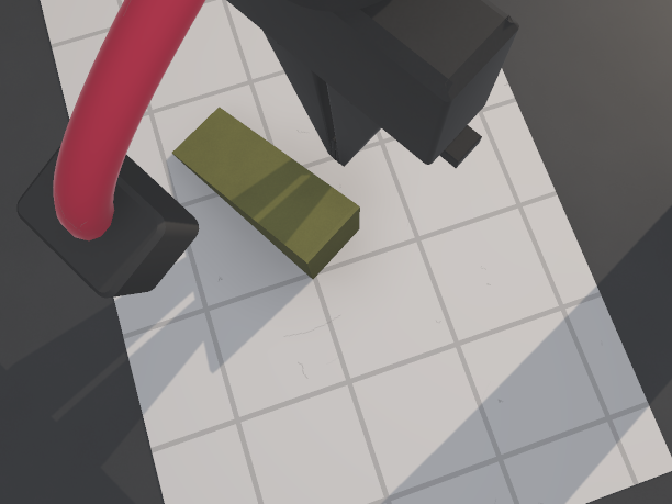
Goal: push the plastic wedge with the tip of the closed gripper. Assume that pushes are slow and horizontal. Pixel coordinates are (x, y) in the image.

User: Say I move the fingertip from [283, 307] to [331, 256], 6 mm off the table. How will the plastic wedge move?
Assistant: It slides, and turns counterclockwise by about 20° (seen from above).
